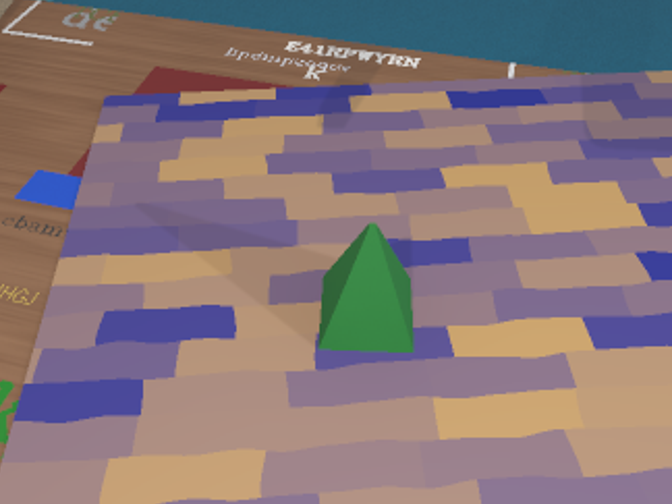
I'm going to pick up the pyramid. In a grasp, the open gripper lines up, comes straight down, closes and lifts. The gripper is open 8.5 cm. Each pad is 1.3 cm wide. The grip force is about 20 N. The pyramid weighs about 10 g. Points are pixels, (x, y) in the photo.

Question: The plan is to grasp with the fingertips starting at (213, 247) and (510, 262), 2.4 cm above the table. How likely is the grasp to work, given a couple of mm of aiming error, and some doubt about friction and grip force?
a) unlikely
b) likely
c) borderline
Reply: b
